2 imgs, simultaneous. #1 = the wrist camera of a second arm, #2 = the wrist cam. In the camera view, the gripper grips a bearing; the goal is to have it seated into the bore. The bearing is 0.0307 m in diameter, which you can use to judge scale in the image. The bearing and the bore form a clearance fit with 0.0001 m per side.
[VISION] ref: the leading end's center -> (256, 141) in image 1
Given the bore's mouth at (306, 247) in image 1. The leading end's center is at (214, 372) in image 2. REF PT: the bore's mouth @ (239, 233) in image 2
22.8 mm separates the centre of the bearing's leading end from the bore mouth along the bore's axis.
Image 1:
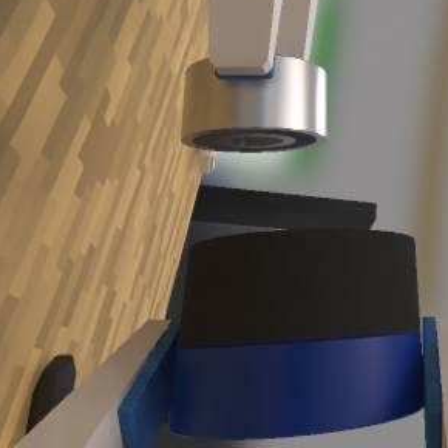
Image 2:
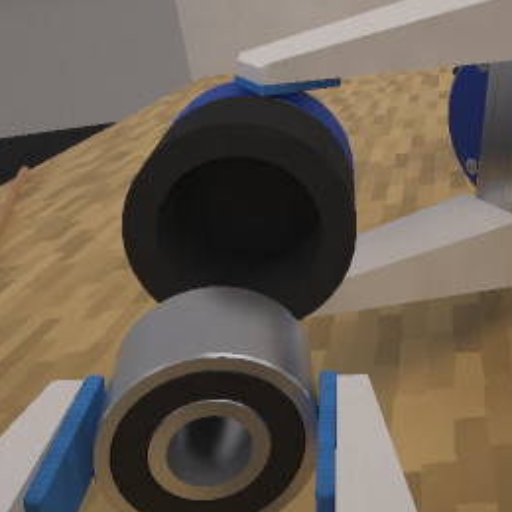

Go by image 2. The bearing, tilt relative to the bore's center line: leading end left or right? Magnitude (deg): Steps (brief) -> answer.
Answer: Leading end at (214, 372)
10 mm back along its center line: (211, 422)
If it were straight, that would be at (201, 422)
The difference has a component of 9.7 px right
At about 7.02 px/mm, that's 9.7 / 7.02 = 1.4 mm
Its back end leans asin(1.4 / 10) = 8° that way, so its leading end points left
=> 8° left
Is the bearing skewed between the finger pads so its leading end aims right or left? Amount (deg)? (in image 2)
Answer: 8° left
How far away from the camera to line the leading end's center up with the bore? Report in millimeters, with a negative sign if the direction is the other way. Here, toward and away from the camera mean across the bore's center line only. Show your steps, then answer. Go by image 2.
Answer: Image 2: leading end at (214, 372), bore at (239, 233)
Image 1: leading end at (256, 141), bore at (306, 247)
Let g be the gap along the axis, d the offset away from image 2's camera, and s the offset to the right in image 2
s ≈ 2.1 mm
In image 2 it looks 21.3 mm out along the axis: 0.5 g + 0.86 d - 0.01 s = 21.3
In image 1 it looks 22.4 mm out along the axis: 0.99 g - 0.05 d + 0.12 s = 22.4
Solving: g = 22.9 mm, d = 11.4 mm
=> -11.4
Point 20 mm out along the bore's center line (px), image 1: (308, 150)
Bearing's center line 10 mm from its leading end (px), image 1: (257, 97)
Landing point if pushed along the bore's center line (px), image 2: (236, 287)
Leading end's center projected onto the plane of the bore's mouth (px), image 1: (248, 250)
